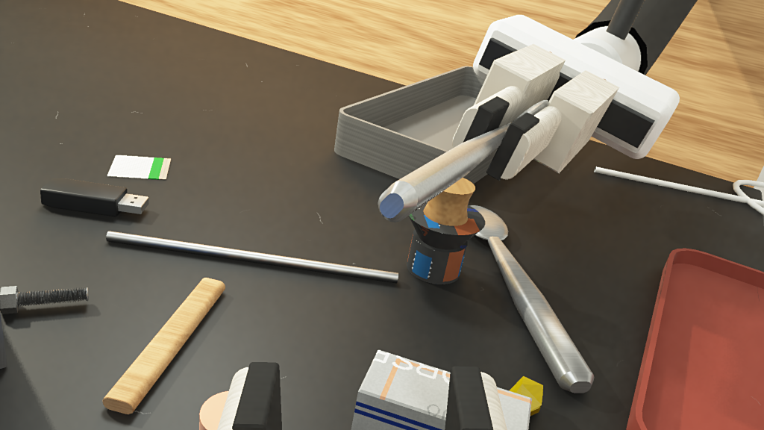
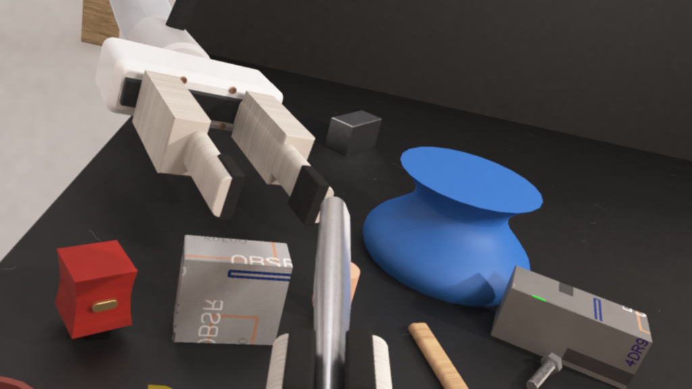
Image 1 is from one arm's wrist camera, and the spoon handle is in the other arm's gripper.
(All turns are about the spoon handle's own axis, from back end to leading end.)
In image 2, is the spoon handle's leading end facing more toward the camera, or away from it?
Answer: Away
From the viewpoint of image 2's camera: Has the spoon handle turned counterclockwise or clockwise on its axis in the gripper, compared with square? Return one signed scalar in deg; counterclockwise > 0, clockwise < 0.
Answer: 20
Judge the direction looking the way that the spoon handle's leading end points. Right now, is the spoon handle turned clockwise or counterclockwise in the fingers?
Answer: Counterclockwise
